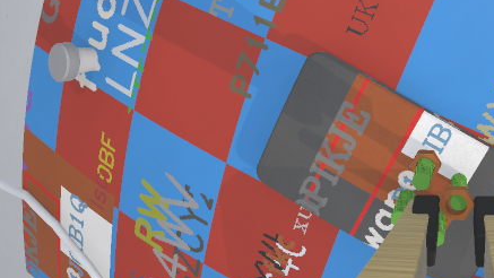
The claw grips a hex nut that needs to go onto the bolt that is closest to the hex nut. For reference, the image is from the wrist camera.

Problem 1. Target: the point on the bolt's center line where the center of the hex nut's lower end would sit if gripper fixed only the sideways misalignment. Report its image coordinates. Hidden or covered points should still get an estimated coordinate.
(458, 204)

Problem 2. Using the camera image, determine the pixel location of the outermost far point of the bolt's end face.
(458, 210)

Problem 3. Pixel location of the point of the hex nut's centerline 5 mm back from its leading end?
(456, 204)

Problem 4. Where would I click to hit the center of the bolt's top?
(458, 202)

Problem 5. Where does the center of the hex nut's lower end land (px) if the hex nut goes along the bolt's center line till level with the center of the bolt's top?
(457, 198)

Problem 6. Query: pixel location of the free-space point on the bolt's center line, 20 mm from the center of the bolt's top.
(458, 227)

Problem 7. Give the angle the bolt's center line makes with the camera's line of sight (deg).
21.1

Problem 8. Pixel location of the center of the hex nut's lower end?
(457, 200)

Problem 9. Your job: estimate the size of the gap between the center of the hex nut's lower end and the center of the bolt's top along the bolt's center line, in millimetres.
2.0

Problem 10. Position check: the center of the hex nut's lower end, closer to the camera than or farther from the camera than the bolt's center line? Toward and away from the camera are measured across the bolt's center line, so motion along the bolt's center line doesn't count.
Closer

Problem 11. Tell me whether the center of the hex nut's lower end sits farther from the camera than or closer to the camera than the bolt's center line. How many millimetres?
1.3 mm closer

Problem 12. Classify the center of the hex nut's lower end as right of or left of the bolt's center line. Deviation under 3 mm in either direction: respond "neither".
neither

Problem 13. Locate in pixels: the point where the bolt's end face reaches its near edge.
(458, 193)

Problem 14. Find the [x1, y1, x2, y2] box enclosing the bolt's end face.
[449, 194, 467, 210]
